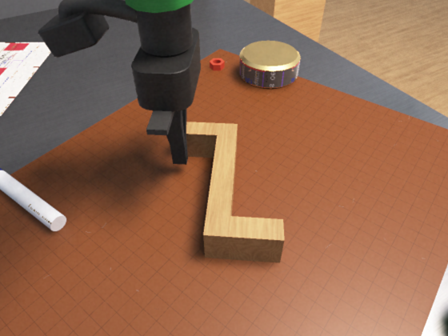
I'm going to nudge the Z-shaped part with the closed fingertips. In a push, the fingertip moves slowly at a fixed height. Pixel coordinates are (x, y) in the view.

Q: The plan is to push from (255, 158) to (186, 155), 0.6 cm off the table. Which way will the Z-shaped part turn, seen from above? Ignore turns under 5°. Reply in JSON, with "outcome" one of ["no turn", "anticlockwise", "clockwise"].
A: {"outcome": "anticlockwise"}

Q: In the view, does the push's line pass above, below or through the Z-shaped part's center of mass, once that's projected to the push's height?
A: Above it

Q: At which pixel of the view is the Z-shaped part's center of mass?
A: (223, 182)

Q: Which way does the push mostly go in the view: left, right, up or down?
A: left
